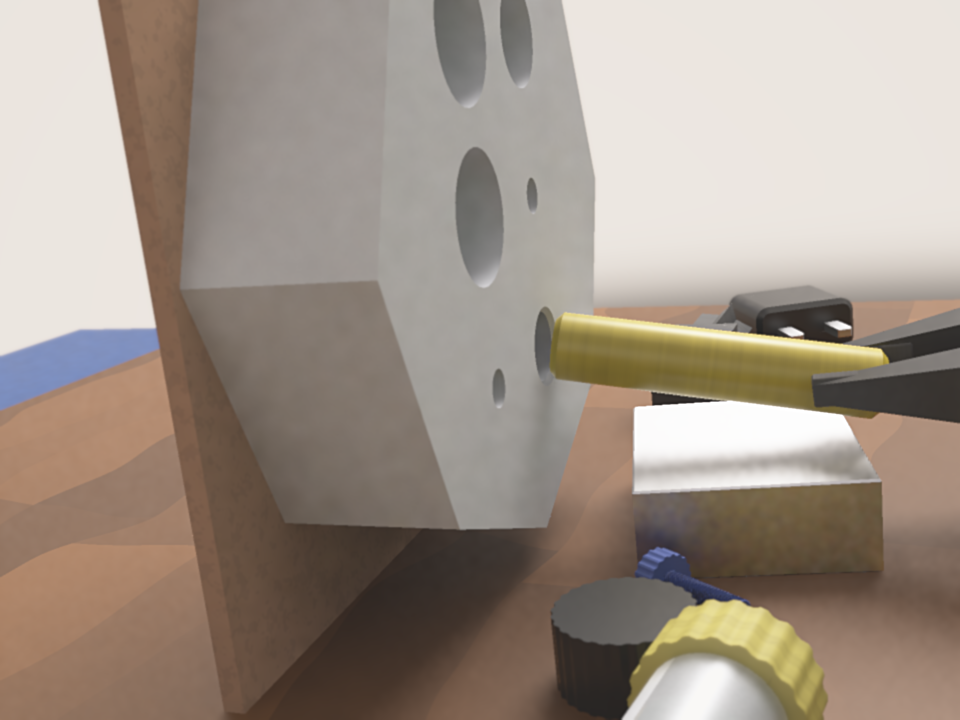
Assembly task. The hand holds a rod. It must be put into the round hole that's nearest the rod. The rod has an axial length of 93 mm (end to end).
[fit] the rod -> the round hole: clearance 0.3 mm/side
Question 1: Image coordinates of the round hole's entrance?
[546, 346]

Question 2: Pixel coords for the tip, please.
[554, 345]

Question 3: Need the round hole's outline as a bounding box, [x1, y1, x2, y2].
[536, 311, 556, 380]

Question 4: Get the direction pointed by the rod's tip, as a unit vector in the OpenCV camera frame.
[-0.98, -0.12, 0.17]

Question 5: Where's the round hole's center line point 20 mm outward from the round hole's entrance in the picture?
[613, 344]

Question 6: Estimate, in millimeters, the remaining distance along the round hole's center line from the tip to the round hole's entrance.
2.0 mm

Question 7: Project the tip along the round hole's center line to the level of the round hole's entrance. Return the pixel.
[547, 345]

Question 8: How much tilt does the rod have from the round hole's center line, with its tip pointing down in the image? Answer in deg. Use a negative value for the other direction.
-8

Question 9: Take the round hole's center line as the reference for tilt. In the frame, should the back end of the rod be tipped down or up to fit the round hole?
up

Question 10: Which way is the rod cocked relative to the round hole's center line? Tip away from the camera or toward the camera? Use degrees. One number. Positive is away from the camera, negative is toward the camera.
-11

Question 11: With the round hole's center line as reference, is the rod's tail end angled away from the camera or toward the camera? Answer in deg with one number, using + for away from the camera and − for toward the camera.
11
